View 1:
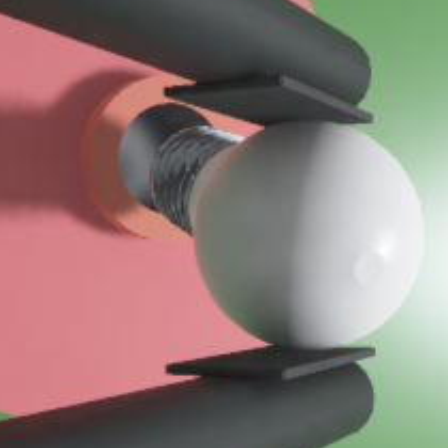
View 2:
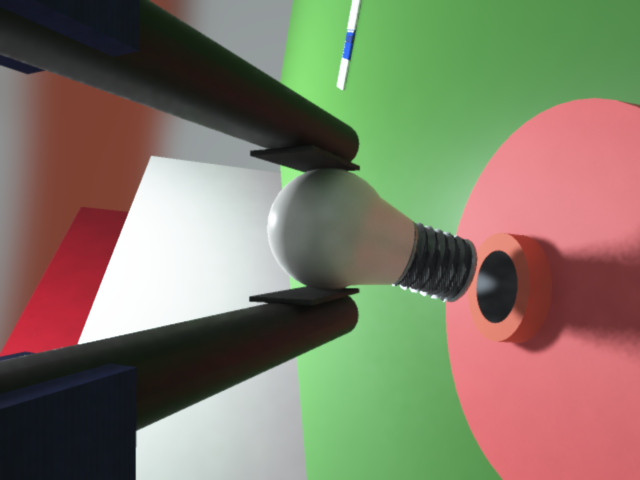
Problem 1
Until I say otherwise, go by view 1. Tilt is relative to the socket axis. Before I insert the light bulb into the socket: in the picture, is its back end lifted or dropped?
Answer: Dropped
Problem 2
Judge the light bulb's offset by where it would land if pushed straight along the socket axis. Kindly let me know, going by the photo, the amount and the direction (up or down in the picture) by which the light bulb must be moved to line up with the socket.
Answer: Up, 2.9 mm
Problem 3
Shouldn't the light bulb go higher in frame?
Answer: Yes
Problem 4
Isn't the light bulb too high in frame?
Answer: No
